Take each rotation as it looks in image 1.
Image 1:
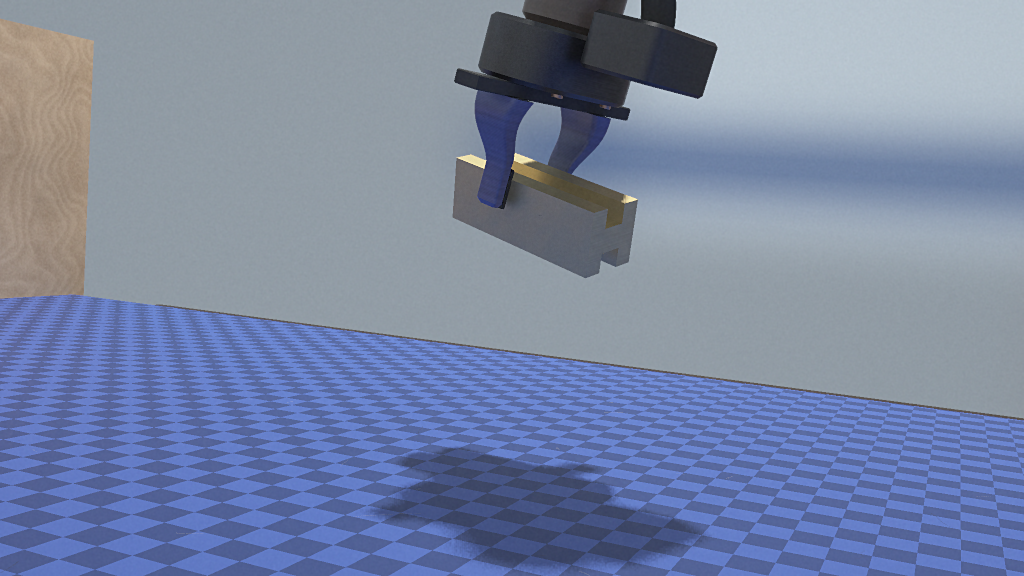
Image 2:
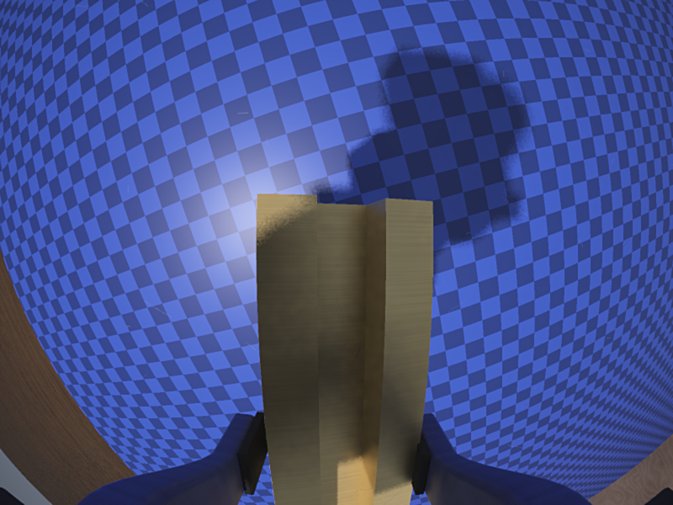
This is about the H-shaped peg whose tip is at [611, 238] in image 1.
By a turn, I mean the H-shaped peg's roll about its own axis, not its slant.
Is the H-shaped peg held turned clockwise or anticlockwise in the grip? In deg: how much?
14.7 deg anticlockwise
